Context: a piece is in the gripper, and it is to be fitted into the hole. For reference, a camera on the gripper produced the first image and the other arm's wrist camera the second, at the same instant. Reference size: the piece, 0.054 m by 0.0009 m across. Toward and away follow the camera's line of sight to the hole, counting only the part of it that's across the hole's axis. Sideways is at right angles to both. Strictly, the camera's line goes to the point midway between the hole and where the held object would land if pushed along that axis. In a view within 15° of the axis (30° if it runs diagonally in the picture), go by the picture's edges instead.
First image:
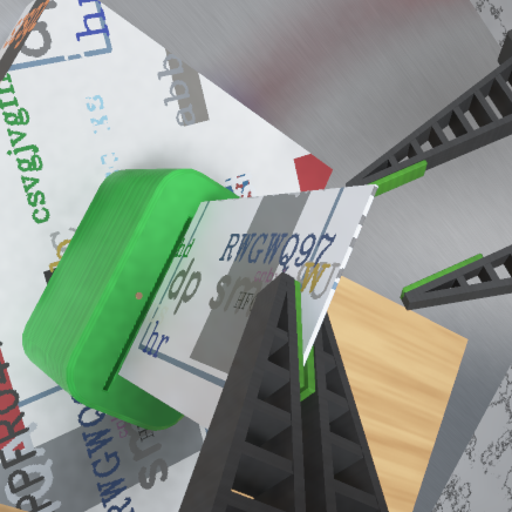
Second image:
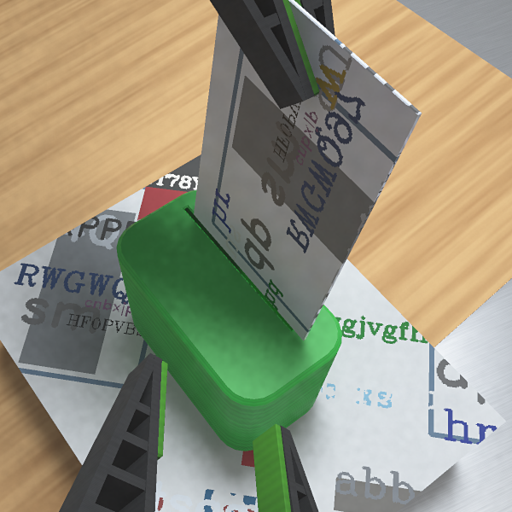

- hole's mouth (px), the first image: (149, 301)
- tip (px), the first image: (162, 285)
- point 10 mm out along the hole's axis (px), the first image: (164, 306)
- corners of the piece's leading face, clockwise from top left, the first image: (198, 206), (201, 207), (123, 370), (120, 369)
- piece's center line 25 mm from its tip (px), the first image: (195, 292)
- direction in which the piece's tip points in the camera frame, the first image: [-0.47, 0.03, 0.88]
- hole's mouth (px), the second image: (236, 265)
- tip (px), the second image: (247, 274)
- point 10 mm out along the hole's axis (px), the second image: (238, 247)
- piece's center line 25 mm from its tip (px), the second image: (261, 224)
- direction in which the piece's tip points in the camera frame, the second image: [-0.08, 0.47, 0.88]
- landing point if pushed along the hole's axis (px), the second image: (246, 277)
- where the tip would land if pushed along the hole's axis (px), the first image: (159, 285)

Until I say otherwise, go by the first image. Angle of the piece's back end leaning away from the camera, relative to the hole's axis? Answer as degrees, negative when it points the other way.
-6

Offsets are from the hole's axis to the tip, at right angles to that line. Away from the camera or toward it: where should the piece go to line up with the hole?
Toward it

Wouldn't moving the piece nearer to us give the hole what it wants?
Yes

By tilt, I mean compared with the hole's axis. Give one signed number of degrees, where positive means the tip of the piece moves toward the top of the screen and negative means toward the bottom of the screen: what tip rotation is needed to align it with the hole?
2

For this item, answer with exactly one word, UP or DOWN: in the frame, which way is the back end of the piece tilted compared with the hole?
UP

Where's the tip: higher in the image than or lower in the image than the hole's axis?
higher
